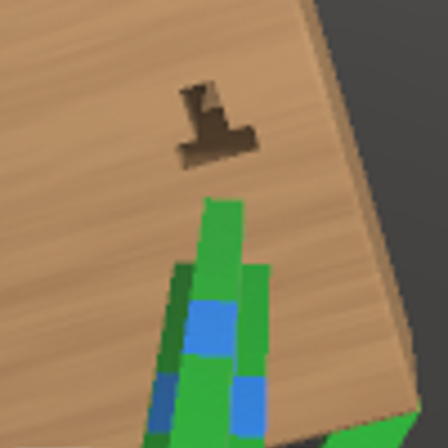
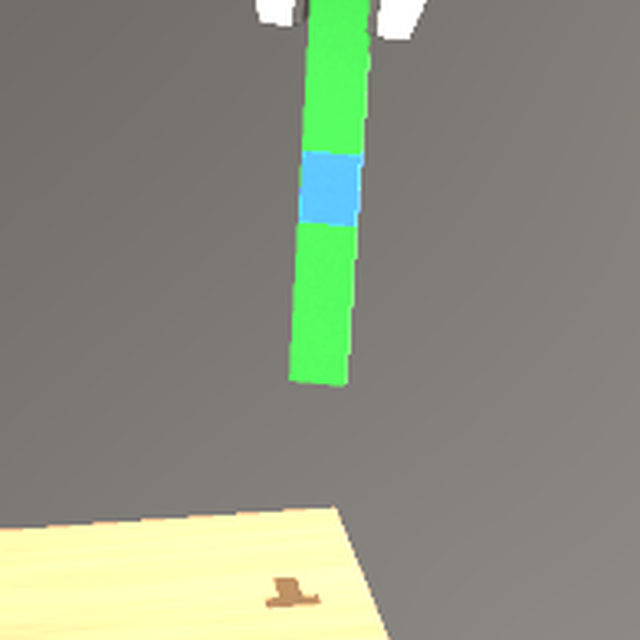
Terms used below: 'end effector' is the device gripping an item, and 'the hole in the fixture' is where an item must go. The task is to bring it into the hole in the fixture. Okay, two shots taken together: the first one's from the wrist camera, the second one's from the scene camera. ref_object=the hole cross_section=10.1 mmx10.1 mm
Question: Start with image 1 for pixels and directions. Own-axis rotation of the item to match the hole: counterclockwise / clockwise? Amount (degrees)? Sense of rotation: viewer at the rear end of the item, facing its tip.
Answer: Counterclockwise, 19 deg
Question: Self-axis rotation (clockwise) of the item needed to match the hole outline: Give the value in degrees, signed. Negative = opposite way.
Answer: -19
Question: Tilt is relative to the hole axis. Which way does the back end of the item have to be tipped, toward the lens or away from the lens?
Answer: Away from the lens
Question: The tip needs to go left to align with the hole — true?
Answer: Yes
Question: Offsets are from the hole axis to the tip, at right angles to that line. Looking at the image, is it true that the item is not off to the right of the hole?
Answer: No
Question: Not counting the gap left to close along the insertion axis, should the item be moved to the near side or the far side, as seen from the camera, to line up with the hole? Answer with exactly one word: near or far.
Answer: far
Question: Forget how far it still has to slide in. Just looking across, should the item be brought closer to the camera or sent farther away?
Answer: farther away
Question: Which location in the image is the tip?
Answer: [223, 244]
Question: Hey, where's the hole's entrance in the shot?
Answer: [208, 122]
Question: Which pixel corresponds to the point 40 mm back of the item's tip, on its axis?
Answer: [205, 411]
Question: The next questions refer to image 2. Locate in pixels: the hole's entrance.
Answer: [289, 591]
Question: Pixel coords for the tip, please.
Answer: [320, 372]
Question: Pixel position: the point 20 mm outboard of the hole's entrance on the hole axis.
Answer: [292, 494]
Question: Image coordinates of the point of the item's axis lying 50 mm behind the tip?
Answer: [339, 82]
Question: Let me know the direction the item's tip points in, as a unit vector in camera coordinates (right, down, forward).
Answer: [-0.03, 0.83, 0.56]
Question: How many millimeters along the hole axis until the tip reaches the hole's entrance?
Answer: 43.6 mm
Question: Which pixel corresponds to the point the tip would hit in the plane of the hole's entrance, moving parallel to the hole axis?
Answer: [311, 590]
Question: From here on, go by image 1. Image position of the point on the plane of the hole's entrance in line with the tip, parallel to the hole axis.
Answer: [240, 115]
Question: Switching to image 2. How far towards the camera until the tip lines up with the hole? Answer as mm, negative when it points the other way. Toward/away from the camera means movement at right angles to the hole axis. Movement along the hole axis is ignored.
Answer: 0.7
